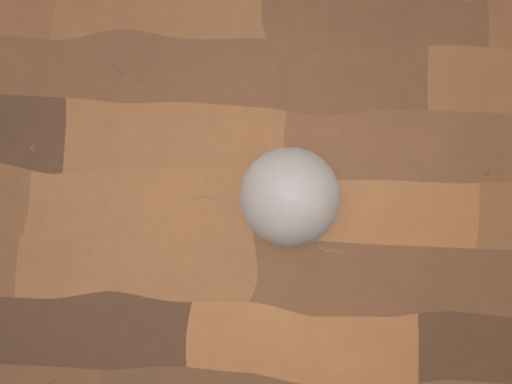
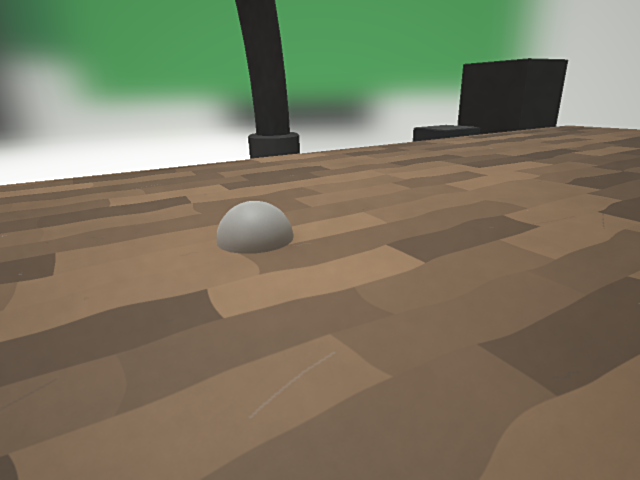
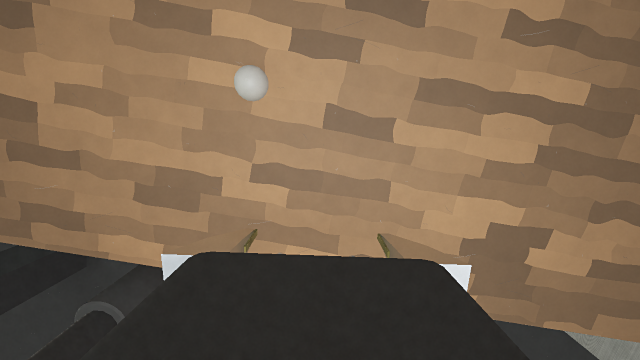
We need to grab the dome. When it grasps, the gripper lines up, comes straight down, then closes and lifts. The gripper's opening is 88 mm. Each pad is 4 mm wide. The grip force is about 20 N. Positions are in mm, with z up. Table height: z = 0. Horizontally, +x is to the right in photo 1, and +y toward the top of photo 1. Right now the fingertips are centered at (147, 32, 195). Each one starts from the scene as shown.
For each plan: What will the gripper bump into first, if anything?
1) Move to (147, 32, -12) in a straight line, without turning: The table
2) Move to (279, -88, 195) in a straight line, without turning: Nothing
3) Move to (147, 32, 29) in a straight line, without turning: Nothing
